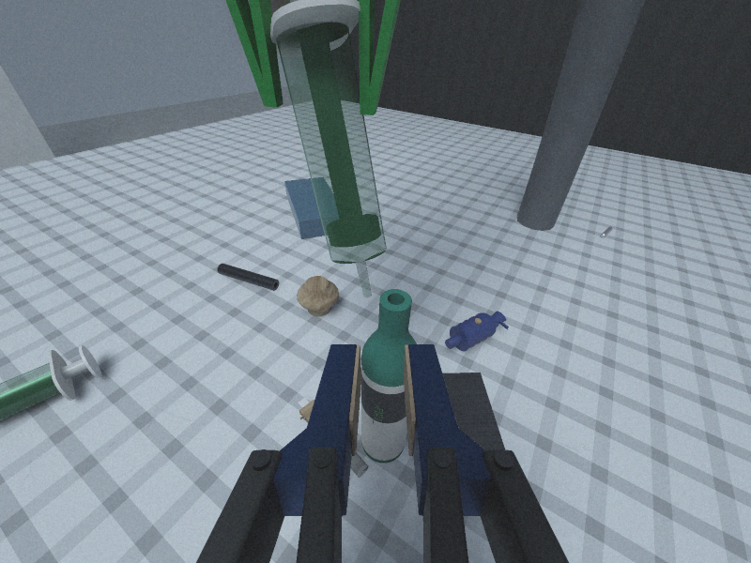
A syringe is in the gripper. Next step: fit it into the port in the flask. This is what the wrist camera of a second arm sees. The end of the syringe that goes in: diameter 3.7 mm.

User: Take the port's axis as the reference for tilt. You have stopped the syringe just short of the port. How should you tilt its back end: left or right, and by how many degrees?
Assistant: Right, 12°

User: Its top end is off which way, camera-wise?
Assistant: Away from the camera.

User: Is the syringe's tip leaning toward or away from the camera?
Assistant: It's leaning toward the camera.

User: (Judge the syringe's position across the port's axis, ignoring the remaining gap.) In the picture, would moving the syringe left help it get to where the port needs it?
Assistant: No

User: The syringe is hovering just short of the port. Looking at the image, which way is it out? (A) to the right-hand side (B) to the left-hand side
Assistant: B
